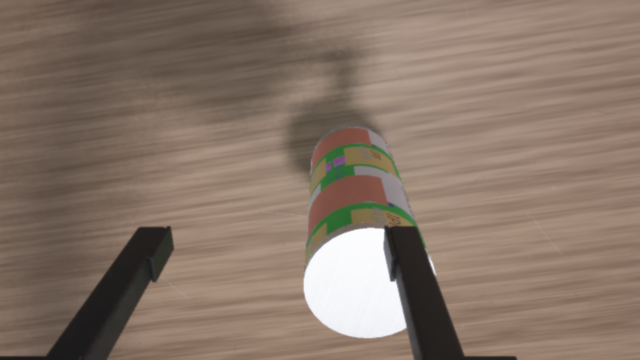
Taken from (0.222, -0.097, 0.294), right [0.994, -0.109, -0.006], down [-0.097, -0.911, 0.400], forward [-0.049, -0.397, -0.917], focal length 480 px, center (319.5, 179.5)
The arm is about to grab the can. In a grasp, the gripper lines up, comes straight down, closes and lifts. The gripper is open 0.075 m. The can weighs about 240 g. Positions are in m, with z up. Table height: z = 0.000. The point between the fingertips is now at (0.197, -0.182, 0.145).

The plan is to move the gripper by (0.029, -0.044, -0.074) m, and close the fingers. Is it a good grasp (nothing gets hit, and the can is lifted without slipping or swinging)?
Yes
